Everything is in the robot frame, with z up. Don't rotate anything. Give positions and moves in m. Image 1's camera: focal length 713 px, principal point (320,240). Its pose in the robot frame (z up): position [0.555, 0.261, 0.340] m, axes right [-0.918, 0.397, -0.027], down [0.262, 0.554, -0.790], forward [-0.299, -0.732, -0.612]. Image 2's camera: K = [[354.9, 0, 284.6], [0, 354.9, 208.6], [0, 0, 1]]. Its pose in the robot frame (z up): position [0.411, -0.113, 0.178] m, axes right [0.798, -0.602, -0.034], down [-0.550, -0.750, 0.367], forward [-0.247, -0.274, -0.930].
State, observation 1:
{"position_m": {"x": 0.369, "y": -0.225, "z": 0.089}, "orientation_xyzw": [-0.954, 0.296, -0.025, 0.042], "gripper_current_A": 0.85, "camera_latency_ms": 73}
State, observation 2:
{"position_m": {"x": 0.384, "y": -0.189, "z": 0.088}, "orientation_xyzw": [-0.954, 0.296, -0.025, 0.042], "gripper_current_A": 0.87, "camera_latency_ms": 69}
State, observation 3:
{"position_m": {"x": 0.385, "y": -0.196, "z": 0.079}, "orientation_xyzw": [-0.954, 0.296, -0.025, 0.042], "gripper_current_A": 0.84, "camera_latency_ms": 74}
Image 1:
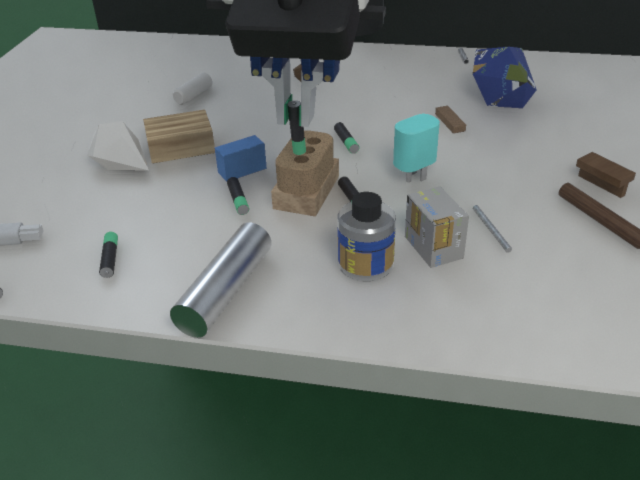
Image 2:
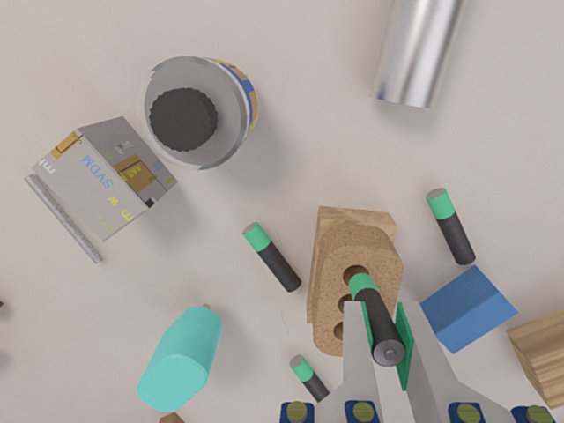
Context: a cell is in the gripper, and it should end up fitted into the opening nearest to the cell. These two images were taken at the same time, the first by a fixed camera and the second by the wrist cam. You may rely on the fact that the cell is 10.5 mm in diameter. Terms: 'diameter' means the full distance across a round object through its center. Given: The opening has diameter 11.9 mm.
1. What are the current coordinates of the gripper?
{"x": 0.385, "y": -0.196, "z": 0.079}

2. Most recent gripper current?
0.84 A

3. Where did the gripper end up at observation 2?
{"x": 0.384, "y": -0.189, "z": 0.088}

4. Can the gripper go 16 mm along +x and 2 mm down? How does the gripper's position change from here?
{"x": 0.016, "y": 0.000, "z": -0.002}
